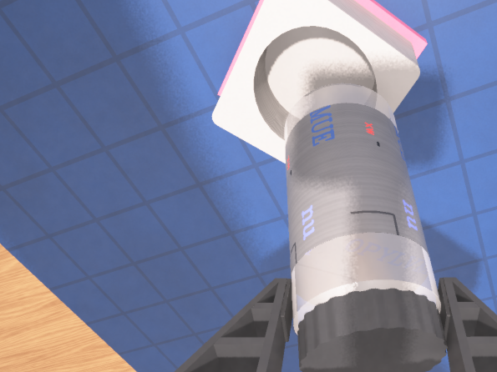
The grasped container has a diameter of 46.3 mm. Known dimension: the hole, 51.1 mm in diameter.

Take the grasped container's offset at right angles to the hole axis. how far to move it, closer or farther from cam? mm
closer, 10.0 mm
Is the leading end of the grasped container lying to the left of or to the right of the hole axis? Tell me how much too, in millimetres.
right, 12.3 mm
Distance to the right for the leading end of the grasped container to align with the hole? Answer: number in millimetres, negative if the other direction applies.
-12.3
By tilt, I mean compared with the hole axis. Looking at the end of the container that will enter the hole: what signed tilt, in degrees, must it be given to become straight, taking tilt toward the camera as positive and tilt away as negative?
-15°
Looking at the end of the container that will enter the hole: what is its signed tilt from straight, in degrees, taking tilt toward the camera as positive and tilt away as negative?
15°
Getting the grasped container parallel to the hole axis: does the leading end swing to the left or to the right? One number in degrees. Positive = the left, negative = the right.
-10
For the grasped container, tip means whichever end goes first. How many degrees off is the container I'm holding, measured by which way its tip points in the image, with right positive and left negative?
-10°
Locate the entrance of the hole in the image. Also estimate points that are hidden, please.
(315, 93)
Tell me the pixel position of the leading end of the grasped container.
(340, 129)
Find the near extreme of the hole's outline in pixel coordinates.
(324, 27)
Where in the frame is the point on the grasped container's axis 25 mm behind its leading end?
(346, 171)
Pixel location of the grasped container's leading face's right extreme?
(388, 133)
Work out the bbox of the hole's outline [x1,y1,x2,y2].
[253, 26, 376, 150]
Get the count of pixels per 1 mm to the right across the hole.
2.4
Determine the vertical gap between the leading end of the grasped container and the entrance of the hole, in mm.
7.6 mm
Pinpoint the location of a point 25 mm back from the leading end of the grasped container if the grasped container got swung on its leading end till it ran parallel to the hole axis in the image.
(337, 156)
